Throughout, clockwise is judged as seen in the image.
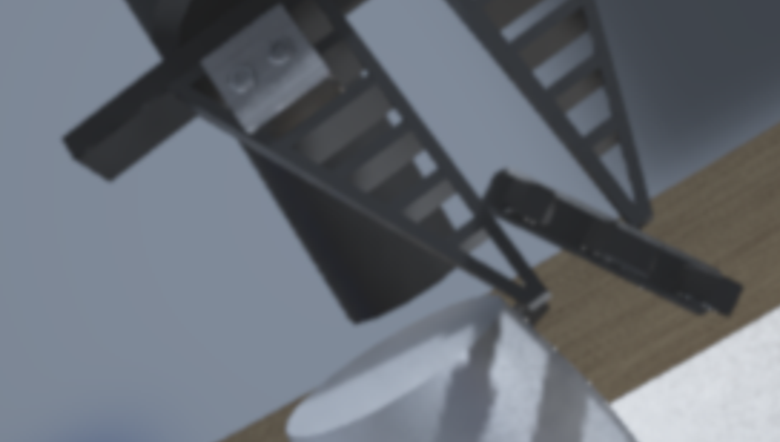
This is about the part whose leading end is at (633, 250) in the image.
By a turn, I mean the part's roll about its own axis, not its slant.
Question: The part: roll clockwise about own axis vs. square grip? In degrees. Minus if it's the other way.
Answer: -28.0
